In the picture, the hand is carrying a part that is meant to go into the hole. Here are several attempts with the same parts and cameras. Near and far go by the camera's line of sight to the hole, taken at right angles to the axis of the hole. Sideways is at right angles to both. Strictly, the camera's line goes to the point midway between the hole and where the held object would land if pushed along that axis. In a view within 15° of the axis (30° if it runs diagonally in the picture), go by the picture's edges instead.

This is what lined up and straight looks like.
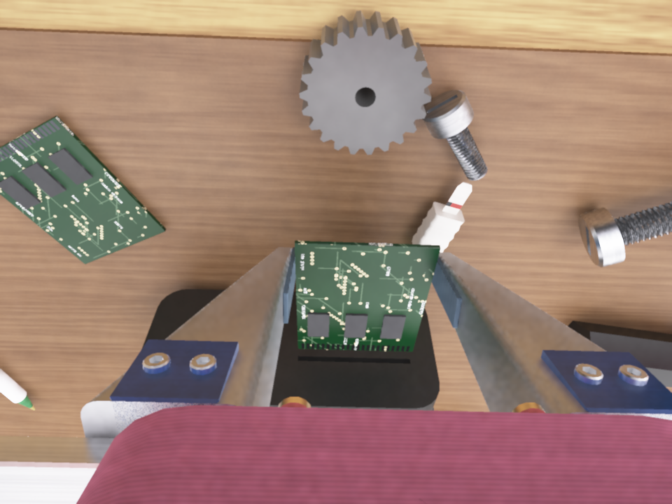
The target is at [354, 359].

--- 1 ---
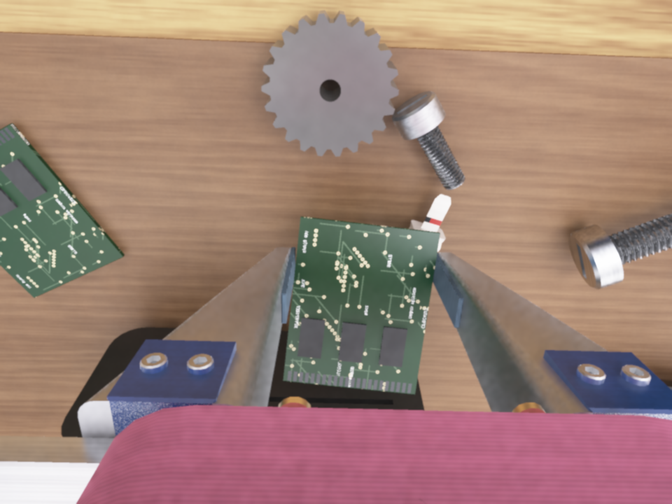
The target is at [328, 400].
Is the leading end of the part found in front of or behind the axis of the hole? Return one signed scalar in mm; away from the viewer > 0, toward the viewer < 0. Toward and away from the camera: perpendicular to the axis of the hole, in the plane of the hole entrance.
-0.2
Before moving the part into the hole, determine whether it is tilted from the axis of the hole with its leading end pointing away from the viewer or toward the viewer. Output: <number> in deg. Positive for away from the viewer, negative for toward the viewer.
-22
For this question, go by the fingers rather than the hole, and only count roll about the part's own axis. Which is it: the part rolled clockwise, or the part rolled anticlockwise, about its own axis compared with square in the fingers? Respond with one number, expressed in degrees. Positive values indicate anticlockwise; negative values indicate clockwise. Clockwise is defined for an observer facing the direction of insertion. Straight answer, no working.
0
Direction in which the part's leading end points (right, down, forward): [-0.12, 0.98, 0.16]

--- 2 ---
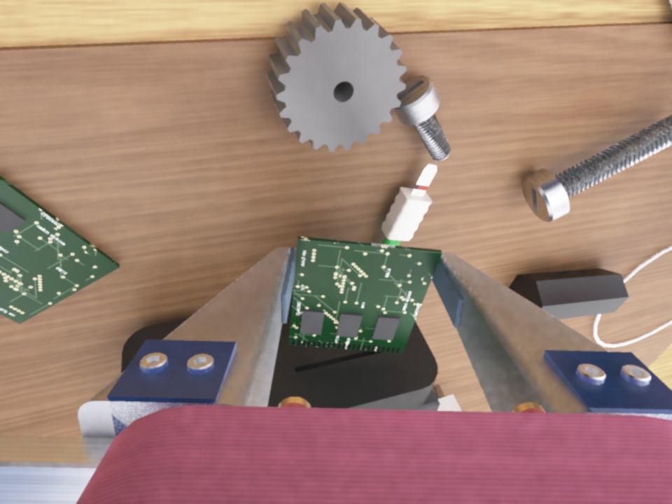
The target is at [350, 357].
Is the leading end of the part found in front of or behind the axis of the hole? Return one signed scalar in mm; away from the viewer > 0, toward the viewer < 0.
0.1
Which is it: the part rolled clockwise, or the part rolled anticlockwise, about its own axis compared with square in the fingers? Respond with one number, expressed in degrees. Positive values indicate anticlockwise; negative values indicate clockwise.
0
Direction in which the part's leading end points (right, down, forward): [-0.12, 0.72, 0.69]

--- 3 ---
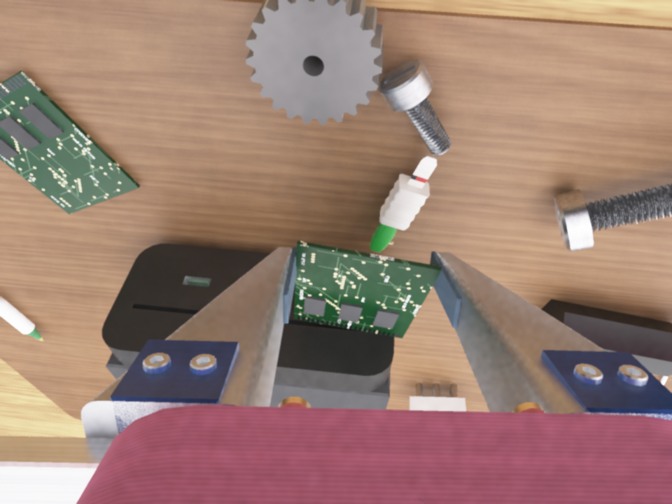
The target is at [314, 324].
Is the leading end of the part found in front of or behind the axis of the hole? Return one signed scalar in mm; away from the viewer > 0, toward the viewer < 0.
-2.1
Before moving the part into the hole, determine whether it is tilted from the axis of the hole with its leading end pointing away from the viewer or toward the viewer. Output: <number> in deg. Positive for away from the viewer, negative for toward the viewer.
7
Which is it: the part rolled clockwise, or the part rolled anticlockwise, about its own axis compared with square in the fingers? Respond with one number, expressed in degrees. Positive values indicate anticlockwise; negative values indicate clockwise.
-8
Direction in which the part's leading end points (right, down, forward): [-0.09, 0.53, 0.84]

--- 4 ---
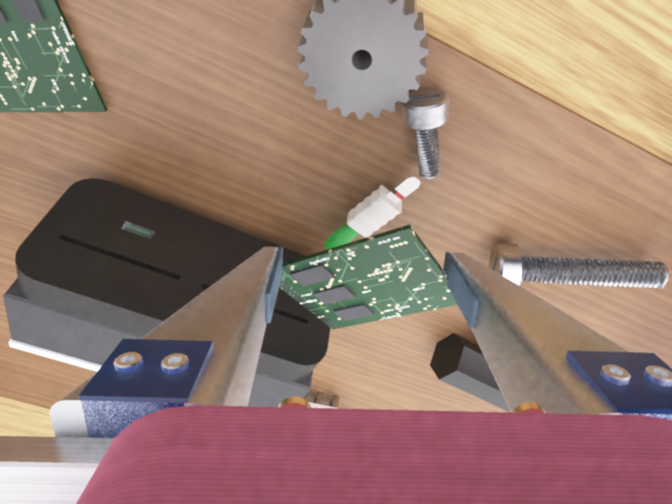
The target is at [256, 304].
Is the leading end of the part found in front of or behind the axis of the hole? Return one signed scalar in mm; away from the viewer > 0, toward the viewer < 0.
-3.6
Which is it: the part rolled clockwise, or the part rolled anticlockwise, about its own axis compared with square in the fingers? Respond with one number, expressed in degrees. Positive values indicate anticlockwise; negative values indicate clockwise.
-9
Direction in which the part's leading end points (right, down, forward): [-0.84, 0.25, 0.49]

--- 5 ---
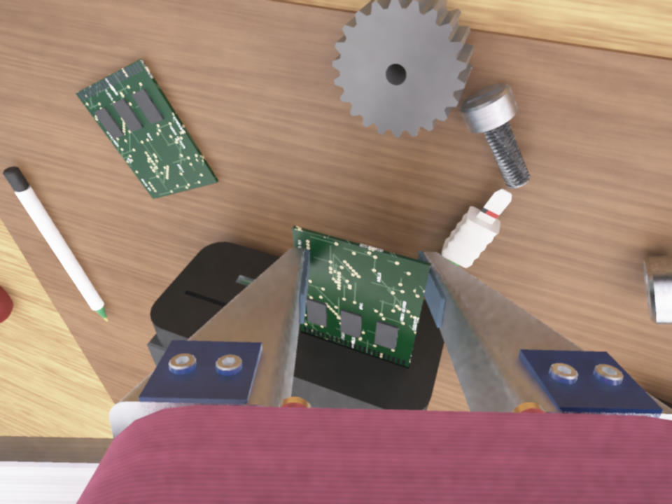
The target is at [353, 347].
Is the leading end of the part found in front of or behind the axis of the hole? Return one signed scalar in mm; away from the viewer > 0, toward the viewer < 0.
-0.1
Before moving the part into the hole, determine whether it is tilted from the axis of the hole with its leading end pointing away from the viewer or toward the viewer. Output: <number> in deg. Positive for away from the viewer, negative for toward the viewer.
1
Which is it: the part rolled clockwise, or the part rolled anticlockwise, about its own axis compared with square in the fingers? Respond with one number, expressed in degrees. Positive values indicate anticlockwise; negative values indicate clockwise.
-22
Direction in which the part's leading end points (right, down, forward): [0.00, 0.71, 0.70]

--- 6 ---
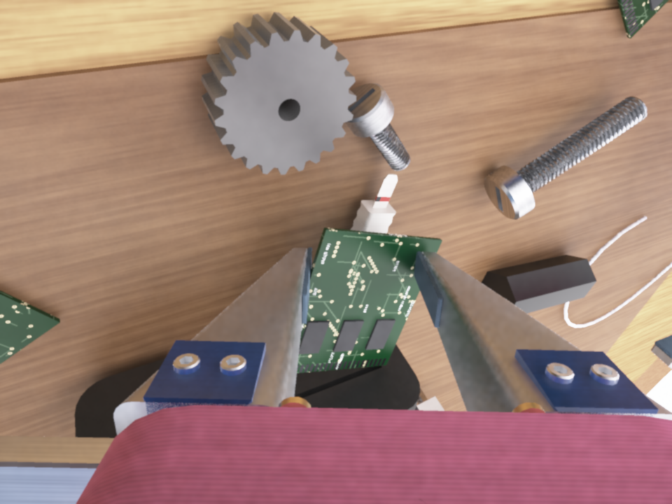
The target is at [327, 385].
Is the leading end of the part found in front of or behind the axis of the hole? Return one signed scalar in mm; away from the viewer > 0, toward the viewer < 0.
1.7
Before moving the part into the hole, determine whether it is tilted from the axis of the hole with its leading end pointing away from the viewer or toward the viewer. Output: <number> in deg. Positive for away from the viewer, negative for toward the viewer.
-18
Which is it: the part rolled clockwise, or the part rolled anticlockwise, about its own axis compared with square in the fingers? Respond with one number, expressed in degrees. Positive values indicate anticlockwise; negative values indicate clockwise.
25
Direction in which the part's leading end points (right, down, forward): [-0.29, 0.86, 0.41]

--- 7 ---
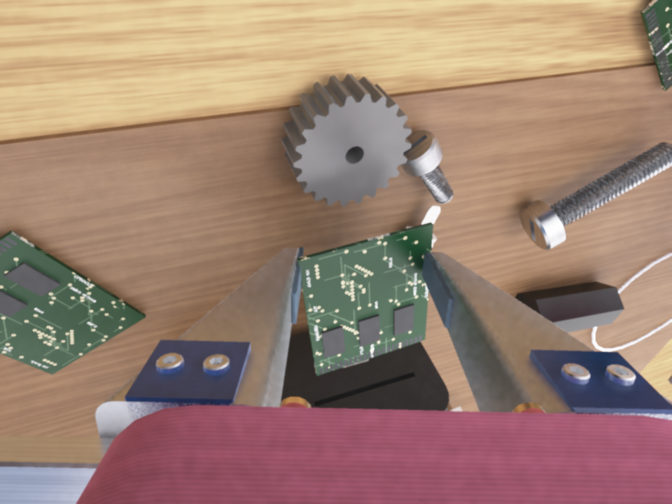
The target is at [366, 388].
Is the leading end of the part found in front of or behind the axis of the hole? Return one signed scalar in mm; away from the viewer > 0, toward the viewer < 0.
-0.3
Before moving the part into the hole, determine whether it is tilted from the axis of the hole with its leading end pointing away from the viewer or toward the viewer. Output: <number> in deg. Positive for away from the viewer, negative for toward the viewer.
-4
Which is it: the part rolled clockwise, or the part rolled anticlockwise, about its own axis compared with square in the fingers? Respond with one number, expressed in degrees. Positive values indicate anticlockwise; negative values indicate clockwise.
19
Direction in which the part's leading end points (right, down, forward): [0.08, 0.78, 0.62]
